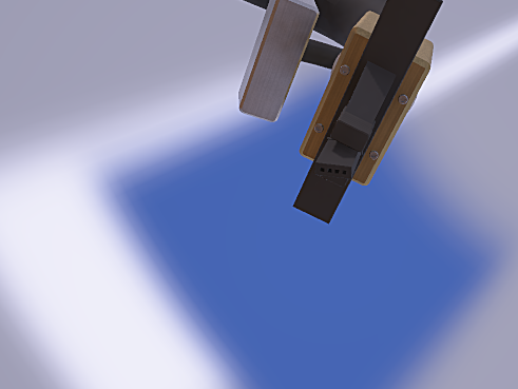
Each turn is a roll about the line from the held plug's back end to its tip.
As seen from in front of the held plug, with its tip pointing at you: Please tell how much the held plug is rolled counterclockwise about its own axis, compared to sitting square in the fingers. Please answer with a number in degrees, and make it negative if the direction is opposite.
21
